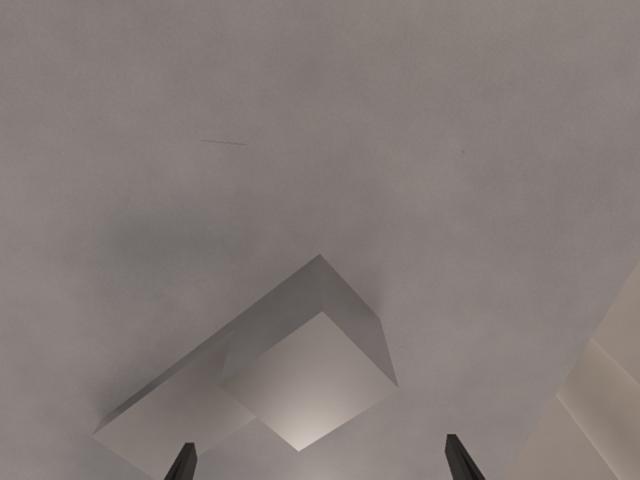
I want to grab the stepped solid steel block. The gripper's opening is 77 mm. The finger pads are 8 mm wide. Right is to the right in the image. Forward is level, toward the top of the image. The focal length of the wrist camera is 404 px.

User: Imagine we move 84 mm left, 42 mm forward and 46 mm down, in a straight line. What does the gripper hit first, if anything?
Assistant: The stepped solid steel block

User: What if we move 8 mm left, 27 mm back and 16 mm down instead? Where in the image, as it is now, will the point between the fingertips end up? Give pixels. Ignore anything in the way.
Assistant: (298, 461)

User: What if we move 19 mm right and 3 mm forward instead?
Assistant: (384, 437)

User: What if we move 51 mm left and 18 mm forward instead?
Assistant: (145, 406)

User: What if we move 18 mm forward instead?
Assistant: (321, 402)
